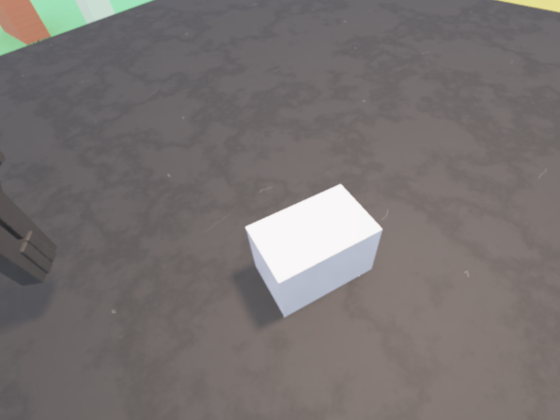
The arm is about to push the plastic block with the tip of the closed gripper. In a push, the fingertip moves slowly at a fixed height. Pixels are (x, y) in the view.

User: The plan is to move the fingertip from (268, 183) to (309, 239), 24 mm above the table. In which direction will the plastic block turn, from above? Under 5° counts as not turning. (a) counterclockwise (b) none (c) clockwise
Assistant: b
